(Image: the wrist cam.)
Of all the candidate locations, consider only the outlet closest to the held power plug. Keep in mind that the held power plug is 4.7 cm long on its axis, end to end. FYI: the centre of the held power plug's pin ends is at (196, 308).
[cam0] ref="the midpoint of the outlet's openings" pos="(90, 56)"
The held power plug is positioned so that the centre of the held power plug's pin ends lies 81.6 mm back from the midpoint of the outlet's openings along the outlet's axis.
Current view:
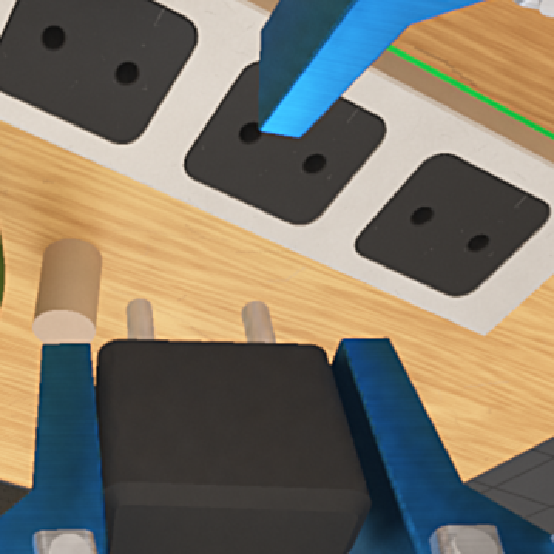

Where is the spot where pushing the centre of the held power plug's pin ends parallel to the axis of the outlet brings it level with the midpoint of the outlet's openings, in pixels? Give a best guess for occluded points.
(151, 92)

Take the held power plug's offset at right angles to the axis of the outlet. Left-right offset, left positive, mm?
-12 mm

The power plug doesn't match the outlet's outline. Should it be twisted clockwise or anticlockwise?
clockwise

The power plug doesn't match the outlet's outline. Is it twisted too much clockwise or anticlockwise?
anticlockwise

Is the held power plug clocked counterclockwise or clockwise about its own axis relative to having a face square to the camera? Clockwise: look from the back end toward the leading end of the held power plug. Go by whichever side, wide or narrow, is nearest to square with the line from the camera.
clockwise

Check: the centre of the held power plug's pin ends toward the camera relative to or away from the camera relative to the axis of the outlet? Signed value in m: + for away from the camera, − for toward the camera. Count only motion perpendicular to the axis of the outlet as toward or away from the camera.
0.012

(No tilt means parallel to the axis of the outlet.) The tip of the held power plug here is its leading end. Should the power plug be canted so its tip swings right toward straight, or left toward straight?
Left

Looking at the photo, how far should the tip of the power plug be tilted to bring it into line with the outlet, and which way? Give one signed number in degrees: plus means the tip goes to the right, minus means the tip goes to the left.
-2°
